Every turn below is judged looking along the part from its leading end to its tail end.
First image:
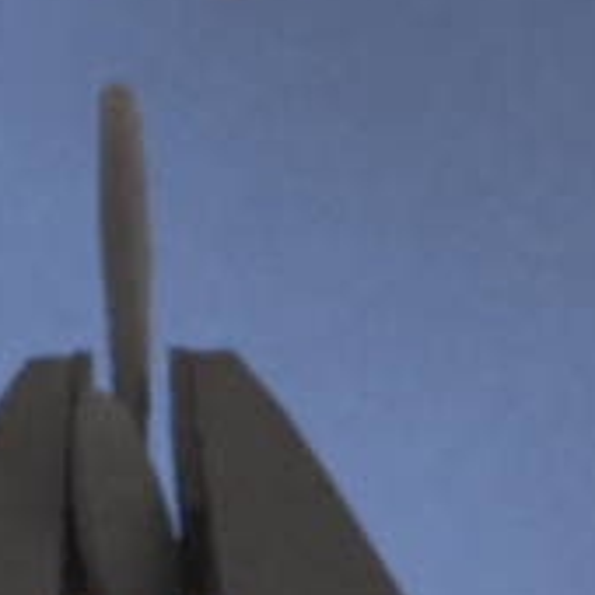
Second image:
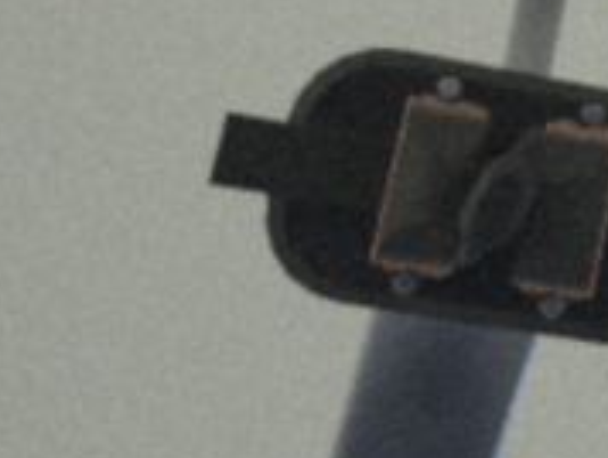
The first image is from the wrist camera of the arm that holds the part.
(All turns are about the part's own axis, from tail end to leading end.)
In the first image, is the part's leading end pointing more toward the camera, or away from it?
Away
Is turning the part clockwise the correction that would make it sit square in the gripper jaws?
No
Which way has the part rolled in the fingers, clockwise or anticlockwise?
Clockwise
